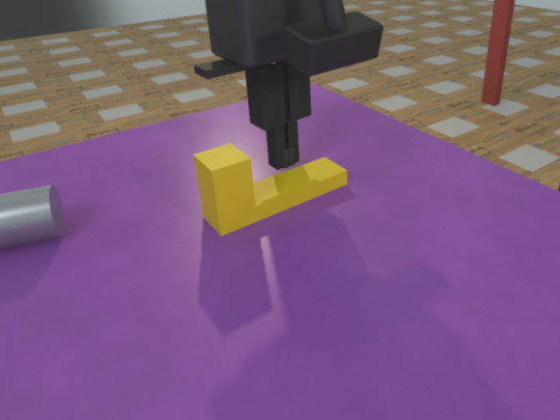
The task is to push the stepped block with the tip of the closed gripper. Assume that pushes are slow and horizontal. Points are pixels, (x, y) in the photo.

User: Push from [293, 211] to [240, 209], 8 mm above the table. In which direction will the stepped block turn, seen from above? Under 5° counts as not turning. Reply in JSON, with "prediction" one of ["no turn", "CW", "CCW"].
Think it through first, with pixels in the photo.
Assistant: In the photo, it goes mostly left.
The center of mass is at [256, 187]. Projected to the push's height, it's at [257, 198].
The push's line passes below the center of mass.
Pushing left, below the center of mass, turns it clockwise.
Answer: {"prediction": "CW"}
